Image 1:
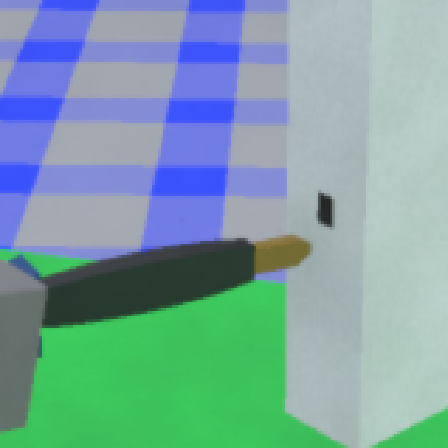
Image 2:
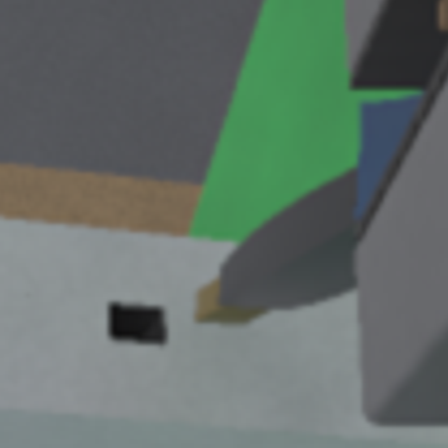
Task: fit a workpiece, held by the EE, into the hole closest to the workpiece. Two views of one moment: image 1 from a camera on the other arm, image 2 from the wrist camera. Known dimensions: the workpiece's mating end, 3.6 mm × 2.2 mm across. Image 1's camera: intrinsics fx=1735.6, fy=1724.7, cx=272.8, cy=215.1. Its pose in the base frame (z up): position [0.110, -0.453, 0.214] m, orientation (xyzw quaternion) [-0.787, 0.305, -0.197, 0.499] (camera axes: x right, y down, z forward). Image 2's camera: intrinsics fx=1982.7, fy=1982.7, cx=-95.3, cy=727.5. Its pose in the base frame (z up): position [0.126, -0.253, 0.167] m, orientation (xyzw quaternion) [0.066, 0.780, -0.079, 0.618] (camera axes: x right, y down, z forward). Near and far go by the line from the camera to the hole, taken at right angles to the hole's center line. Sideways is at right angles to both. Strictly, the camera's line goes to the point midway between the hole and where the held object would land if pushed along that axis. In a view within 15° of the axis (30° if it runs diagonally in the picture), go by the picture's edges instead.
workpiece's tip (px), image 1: (309, 247)
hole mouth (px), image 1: (325, 210)
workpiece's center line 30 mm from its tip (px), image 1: (94, 292)
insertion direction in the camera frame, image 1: [0.74, -0.28, 0.62]
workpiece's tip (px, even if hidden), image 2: (209, 314)
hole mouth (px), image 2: (137, 323)
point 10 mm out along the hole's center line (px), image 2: (188, 264)
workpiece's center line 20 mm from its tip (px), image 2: (320, 250)
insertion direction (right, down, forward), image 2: [-0.23, 0.20, 0.95]
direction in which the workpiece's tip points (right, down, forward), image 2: [-0.19, -0.01, 0.98]
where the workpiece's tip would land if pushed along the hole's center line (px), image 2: (194, 329)
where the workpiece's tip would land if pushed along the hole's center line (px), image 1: (325, 240)
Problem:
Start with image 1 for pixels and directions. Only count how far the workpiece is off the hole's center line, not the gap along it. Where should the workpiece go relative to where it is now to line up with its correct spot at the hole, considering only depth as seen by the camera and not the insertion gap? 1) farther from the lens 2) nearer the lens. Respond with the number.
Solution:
2
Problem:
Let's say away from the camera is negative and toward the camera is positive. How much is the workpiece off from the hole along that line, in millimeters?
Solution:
-2.5 mm
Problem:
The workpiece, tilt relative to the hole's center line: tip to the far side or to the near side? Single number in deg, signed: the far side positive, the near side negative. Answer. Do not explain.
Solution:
-9.1
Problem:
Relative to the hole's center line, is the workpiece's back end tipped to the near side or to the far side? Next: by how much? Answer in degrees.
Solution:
far side, 9.1°
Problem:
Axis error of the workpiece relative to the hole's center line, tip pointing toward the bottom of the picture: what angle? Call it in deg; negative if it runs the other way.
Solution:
8.7
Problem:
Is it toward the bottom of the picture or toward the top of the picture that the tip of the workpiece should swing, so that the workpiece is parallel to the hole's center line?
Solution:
up
